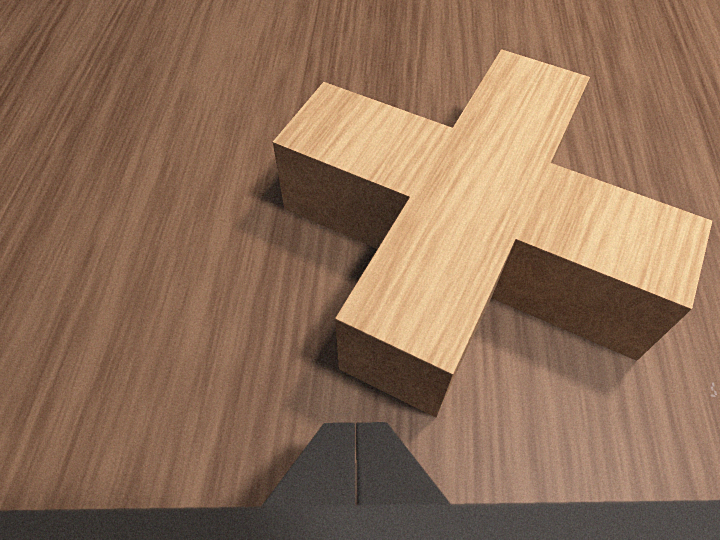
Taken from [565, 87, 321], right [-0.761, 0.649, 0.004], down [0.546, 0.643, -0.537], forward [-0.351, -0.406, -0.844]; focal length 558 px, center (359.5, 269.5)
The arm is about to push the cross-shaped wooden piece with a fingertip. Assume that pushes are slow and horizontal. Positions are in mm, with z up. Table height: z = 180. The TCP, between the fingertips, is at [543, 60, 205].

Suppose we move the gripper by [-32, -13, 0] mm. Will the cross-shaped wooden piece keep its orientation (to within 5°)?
Yes

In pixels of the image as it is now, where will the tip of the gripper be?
[422, 298]

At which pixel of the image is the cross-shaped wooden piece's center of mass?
[472, 214]

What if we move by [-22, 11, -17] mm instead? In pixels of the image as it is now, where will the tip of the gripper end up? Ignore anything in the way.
[455, 429]

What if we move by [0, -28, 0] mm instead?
[275, 335]

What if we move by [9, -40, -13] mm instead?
[225, 348]
